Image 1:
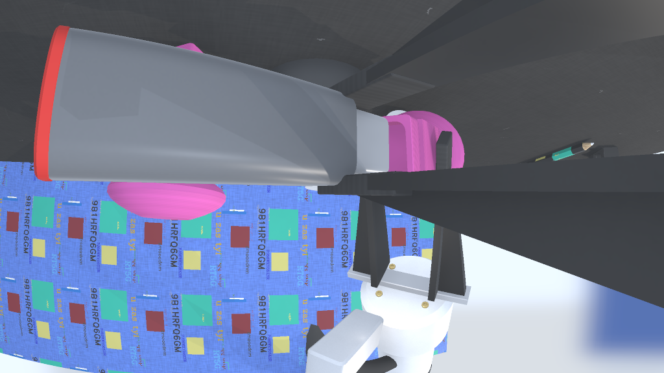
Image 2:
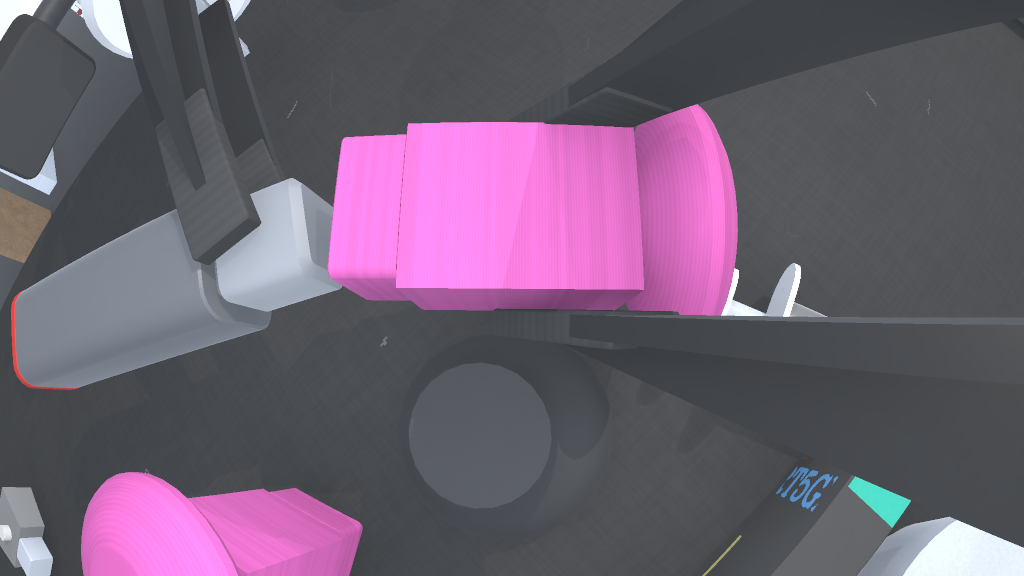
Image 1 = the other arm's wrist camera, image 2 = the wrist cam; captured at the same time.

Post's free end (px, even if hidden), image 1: (368, 148)
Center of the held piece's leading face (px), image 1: (378, 152)
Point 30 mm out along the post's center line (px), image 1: (407, 155)
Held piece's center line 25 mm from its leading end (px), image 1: (396, 153)
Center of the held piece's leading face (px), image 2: (355, 224)
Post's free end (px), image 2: (324, 232)
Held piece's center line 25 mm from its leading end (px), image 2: (471, 223)
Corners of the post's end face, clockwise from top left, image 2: (300, 181), (334, 208), (346, 279), (311, 262)
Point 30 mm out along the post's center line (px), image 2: (453, 191)
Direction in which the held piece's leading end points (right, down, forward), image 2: [-1.00, -0.01, 0.00]
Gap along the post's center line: 7.7 mm
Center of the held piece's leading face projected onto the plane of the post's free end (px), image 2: (323, 235)
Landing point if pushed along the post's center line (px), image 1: (366, 150)

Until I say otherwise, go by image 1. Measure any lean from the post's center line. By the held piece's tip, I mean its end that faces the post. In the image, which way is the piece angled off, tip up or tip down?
Tip down

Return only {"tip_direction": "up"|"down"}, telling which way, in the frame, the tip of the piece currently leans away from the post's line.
{"tip_direction": "down"}

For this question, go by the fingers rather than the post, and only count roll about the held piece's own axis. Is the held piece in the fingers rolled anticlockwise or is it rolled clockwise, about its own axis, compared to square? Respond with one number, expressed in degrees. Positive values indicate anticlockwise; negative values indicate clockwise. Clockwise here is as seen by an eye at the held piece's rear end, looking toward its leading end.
-8.6

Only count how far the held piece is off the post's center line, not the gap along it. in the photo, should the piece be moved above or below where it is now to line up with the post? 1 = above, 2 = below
1

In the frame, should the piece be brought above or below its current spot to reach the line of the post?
Above

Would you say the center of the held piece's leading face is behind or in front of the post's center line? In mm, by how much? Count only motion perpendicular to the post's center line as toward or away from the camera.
0.6 mm behind

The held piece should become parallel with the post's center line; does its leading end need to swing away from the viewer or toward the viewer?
Away

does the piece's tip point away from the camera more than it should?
no
